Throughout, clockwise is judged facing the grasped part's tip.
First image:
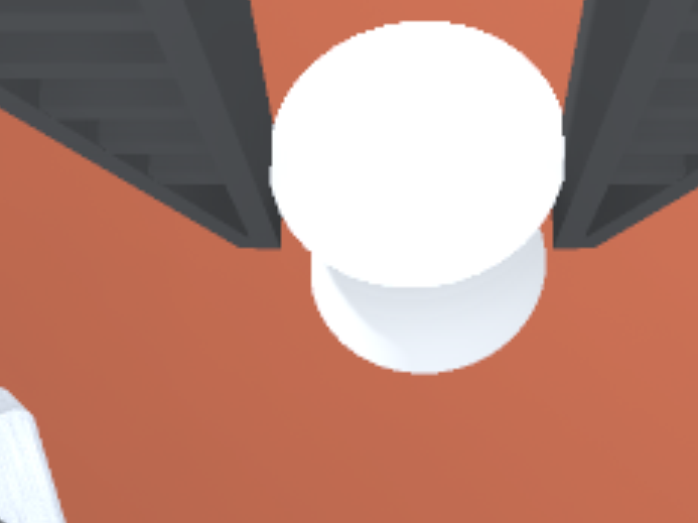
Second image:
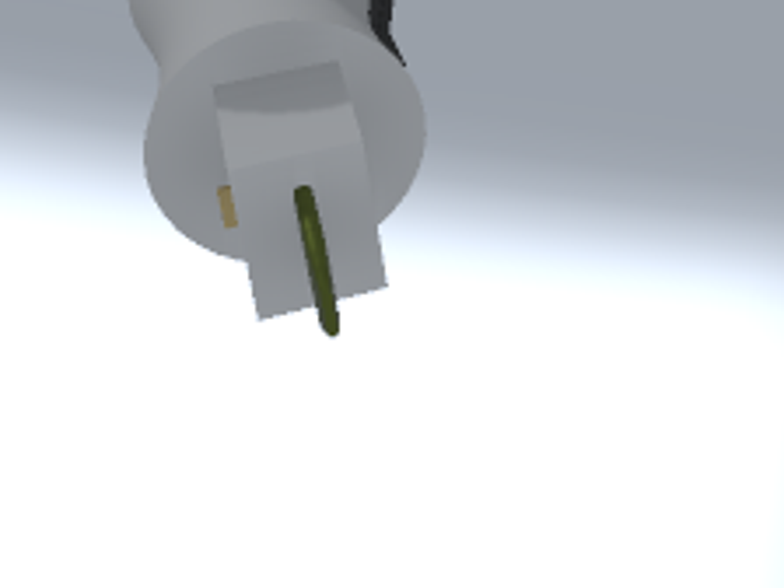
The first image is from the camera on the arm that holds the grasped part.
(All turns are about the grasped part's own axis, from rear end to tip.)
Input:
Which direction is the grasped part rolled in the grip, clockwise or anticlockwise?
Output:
Clockwise

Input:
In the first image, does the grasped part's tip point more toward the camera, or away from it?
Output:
Away
